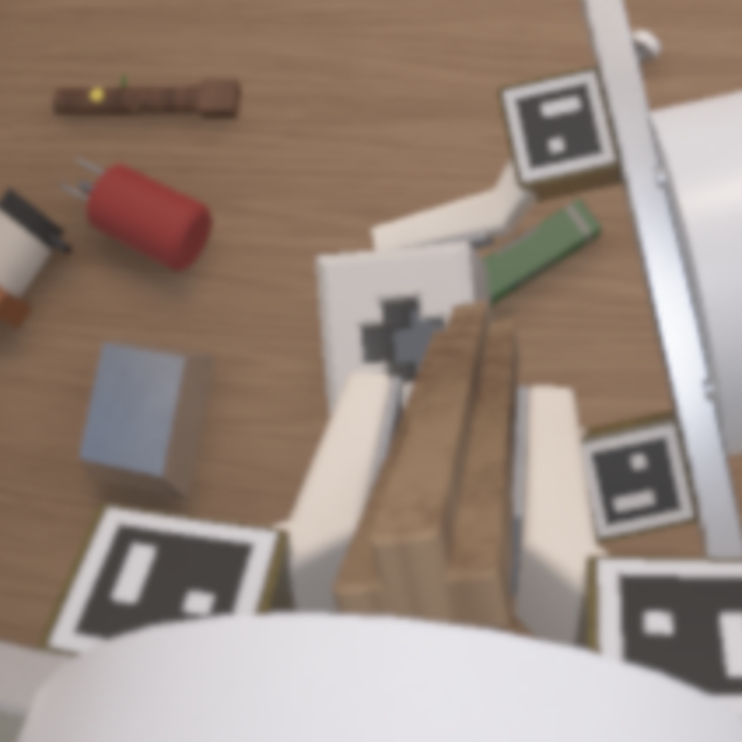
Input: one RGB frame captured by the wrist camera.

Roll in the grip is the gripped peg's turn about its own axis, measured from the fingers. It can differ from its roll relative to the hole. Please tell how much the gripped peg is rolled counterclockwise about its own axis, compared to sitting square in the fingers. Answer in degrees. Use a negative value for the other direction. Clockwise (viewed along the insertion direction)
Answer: 13.3

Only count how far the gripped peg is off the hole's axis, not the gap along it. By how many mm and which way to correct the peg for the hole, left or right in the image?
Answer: 11.0 mm left

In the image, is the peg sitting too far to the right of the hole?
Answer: Yes

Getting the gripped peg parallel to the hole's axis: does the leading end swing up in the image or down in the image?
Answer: down

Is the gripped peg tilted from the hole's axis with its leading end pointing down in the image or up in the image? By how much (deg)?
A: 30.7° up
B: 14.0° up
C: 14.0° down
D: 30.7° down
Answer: B

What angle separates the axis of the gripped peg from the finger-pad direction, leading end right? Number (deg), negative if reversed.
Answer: 0.0
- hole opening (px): (402, 341)
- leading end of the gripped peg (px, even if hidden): (476, 340)
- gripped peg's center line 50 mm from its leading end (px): (451, 458)
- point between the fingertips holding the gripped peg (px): (458, 425)
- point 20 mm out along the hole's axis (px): (379, 339)

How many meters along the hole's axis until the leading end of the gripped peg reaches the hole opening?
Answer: Hard to tell when looking along the axis: roughly 0.0000 to 0.0070 m. A look from the side would settle it.
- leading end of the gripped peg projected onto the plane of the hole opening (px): (477, 341)
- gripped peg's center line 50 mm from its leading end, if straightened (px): (437, 335)
